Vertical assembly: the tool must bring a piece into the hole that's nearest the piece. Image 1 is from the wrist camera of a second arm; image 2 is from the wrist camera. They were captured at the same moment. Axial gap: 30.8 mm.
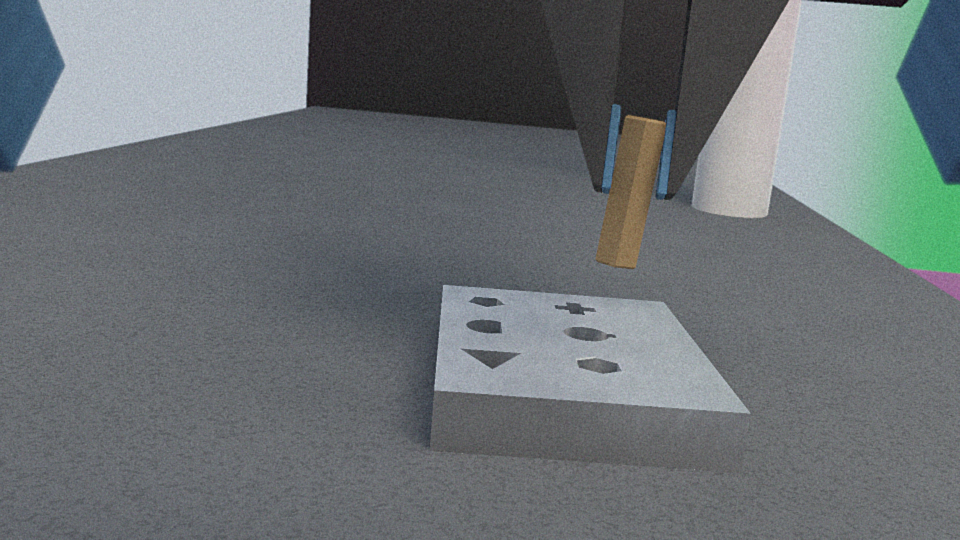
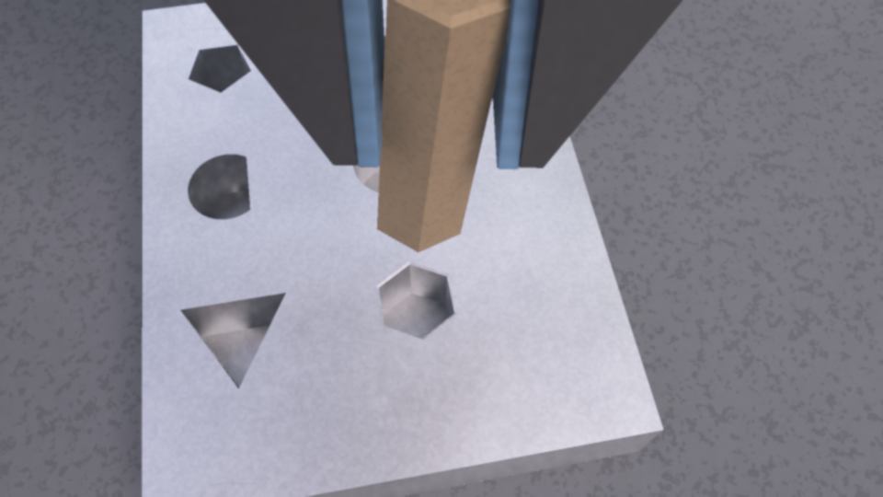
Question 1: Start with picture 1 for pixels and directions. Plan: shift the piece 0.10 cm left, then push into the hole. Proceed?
No. Swing the piece's upper end 5° left and 3° closer to the camera, pivoting on its tip. Turn it 11° counterclockwise, as seen from its upper end. Then make that move, and guide it straight in.

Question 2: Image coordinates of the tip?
(615,264)

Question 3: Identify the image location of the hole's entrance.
(599,364)

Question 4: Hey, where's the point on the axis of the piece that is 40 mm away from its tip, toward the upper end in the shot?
(645,125)

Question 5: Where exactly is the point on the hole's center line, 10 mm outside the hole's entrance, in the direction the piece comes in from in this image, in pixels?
(603,332)

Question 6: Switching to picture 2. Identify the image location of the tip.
(419,213)

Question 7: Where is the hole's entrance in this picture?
(416,299)

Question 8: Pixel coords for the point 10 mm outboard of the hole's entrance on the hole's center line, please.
(415,275)

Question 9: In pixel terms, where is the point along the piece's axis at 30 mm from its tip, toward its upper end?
(439,62)

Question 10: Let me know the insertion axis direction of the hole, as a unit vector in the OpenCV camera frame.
[-0.01, 0.46, 0.89]

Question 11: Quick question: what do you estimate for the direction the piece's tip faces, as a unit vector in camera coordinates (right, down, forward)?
[-0.09, 0.50, 0.86]

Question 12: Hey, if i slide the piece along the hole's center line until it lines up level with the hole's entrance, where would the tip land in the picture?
(421,299)

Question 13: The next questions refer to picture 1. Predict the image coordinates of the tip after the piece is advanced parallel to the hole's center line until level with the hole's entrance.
(602,365)

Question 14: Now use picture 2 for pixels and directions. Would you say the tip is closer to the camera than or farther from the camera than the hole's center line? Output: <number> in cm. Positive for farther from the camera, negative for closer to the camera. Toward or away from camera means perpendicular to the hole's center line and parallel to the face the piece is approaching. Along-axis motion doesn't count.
0.00
